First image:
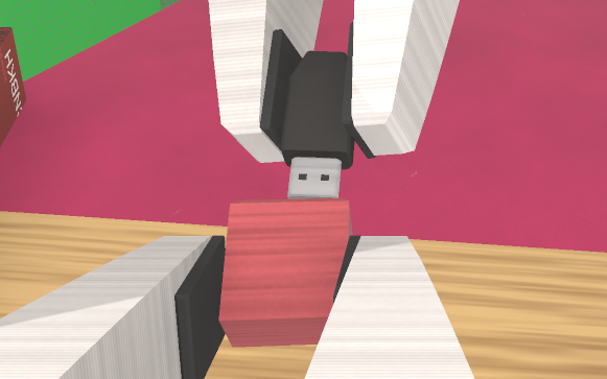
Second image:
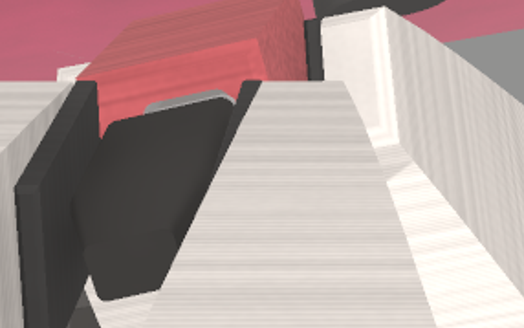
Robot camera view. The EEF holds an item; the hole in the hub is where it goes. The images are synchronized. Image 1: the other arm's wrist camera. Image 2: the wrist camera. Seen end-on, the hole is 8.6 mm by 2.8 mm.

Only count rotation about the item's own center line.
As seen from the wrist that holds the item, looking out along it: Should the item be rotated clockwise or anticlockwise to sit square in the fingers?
clockwise

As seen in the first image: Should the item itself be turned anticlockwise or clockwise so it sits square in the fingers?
anticlockwise
